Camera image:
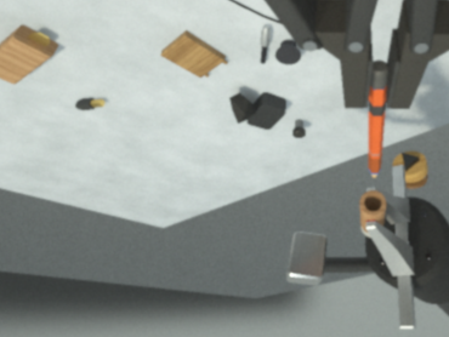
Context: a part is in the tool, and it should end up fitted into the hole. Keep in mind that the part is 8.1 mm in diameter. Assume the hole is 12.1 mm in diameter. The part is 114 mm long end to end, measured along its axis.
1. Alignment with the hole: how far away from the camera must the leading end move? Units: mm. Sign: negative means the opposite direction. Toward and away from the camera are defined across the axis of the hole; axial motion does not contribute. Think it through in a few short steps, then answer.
Leading end at [374, 178], hole at [373, 202]
Gap along the axis ≈ 13.0 mm
Pushed straight in, it lands at [373, 185]
Its miss has a component of 17.4 px farther from the camera
Scale that way ≈ 1.39 px/mm
Offset = 17.4 / 1.39 = 12.5 mm
Answer: -12.5

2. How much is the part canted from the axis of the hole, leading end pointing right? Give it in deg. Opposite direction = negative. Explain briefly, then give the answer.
Leading end at [374, 178]
50 mm back along its center line: [375, 142]
If it were straight, that would be at [375, 142]
The difference has a component of 0.0 px left
At about 1.82 px/mm, that's 0.0 / 1.82 = 0.0 mm
Its rear end leans asin(0.0 / 50) = 0° that way
Answer: 0
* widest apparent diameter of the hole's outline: 18 px
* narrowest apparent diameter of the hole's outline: 17 px
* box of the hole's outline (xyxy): [364, 194, 381, 211]
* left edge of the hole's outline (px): [364, 202]
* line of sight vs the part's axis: 23 deg
